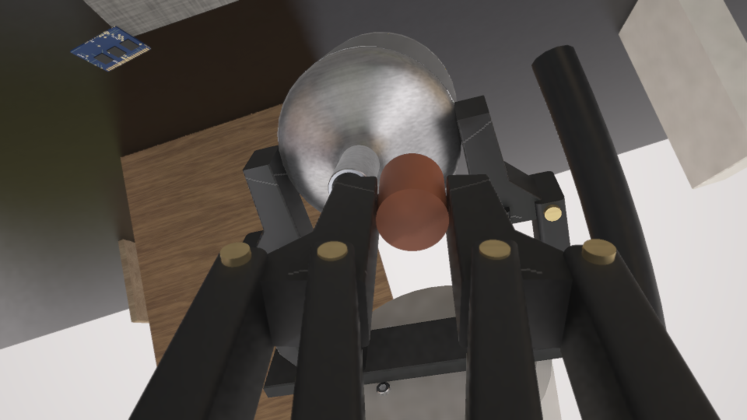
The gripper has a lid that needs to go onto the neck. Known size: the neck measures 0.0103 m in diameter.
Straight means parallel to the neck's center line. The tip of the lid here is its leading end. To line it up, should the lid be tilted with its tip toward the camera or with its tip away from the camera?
Tilt it 5° with its tip away from the camera.

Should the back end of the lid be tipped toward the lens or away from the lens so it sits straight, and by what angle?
Toward the lens, 5°

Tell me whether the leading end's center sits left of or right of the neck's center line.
right

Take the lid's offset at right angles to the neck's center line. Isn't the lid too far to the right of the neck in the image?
Yes

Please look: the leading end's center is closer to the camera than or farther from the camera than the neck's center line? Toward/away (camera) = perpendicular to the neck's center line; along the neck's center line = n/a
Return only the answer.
closer

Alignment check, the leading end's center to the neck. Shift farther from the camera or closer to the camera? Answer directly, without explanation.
farther

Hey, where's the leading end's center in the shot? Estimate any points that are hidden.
[411, 182]

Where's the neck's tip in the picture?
[349, 189]

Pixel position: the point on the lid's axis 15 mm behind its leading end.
[412, 216]

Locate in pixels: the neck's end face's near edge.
[354, 169]

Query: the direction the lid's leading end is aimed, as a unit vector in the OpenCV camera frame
[0.06, -0.50, 0.87]

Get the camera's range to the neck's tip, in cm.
12.2 cm

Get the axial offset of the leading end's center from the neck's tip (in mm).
1.4 mm

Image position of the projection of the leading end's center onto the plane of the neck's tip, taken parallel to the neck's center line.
[412, 179]
